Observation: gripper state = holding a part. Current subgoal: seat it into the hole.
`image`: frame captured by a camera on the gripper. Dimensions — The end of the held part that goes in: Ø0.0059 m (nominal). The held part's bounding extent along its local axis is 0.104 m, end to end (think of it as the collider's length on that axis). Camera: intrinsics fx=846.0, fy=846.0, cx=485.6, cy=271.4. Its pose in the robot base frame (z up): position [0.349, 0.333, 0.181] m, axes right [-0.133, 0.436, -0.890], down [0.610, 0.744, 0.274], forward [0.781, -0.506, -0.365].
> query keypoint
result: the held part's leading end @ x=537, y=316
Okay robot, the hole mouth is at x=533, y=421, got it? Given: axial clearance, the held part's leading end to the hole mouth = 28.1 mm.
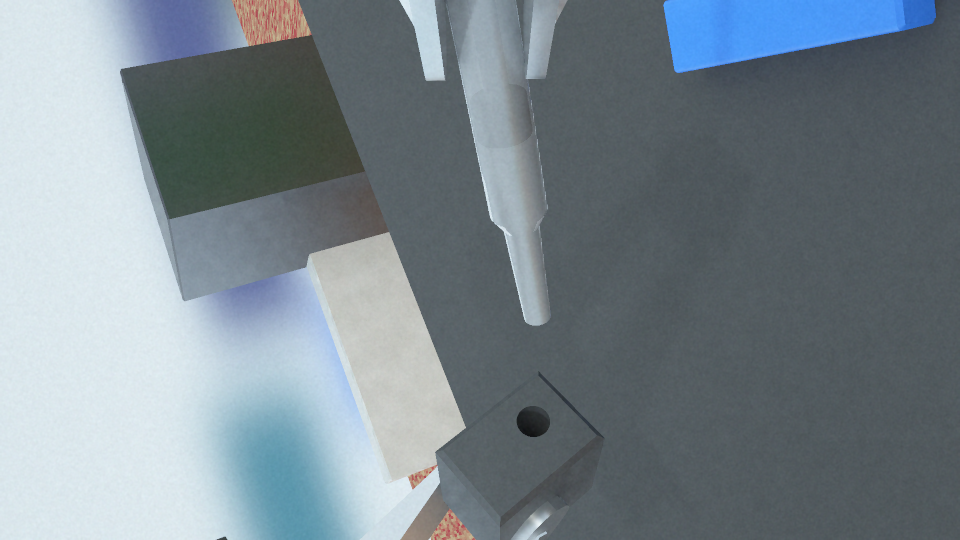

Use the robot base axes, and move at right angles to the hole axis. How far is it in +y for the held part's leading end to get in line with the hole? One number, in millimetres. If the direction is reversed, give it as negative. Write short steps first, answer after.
Move right ≈ 0.7 mm, along [-0.14, 0.53, -0.84]
Move away from the camera ≈ -7.4 mm, along [-0.08, -0.85, -0.52]
y: 0.7 × 0.53 + -7.4 × -0.85 = 6.7 mm
Final answer: 6.7

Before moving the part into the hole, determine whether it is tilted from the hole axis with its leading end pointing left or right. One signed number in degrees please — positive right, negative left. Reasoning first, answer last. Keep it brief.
Leading end at x=537, y=316
50 mm back along its center line: x=490, y=53
If it were straight, that would be at x=552, y=114
The difference has a component of 69.7 px left
At about 7.49 px/mm, that's 69.7 / 7.49 = 9.3 mm
Its back end leans asin(9.3 / 50) = 11° that way, so its leading end points right
Final answer: 11

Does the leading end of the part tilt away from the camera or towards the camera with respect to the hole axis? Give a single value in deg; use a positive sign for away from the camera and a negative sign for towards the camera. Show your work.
If it were straight, the part would be seen about 31° from end-on
It's seen about 48° from end-on
Its back end leans 48 - 31 = 17° away from the camera, so its leading end points towards the camera
Final answer: -17

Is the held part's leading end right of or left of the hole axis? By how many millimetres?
left, 0.7 mm

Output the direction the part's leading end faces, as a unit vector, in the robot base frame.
[0.93, 0.33, -0.17]

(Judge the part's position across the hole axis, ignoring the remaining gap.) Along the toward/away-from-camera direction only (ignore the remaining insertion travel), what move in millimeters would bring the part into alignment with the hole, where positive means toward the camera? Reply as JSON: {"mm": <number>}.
{"mm": 7.4}

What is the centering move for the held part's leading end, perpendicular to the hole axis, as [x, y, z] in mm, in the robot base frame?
[0.5, 6.7, 3.3]

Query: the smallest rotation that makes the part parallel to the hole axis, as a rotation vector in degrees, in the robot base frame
[-3, -1, -19]
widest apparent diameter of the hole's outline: 34 px
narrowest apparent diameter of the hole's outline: 31 px
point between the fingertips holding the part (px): x=485, y=53
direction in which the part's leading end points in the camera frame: [0.17, 0.77, 0.62]
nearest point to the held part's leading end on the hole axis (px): x=538, y=354
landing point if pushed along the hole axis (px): x=532, y=387
